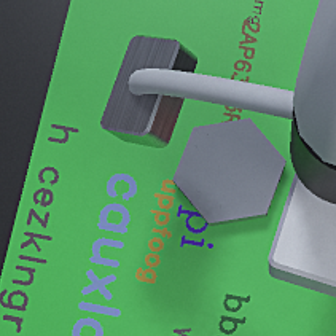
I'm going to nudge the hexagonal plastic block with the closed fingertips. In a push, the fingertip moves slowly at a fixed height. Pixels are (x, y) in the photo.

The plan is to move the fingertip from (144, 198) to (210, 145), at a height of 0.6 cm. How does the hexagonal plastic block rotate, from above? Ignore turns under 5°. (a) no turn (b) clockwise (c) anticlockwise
b

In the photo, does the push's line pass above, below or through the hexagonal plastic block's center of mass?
Above it

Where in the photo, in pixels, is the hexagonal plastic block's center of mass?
(229, 172)

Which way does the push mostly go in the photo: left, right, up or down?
right
